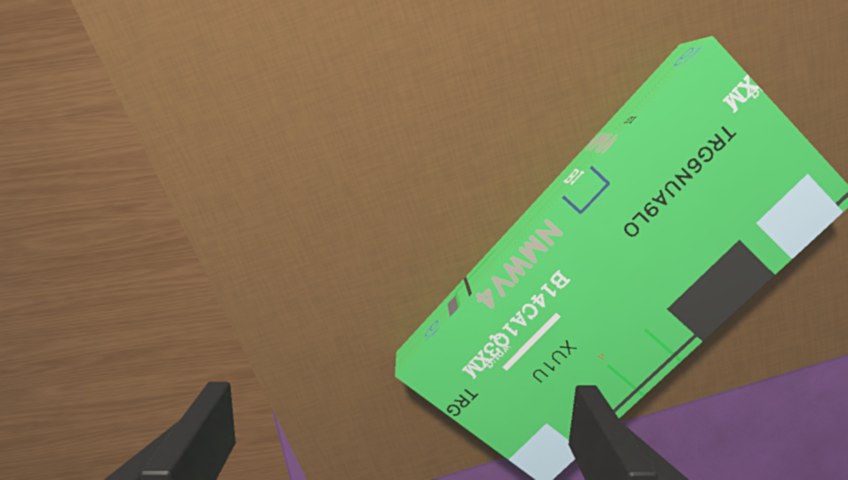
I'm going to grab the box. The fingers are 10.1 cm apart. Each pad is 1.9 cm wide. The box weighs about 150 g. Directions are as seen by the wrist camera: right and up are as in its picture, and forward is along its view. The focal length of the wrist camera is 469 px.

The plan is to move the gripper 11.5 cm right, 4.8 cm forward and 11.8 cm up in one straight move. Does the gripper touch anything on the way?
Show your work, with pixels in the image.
Path of the gripper's tip: (404, 414) to (694, 77)
Height above the table: 11.8 cm to 4.3 cm
Nothing is in the way.
Answer: No.

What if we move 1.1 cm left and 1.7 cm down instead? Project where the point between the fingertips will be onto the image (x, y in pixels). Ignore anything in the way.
(366, 470)
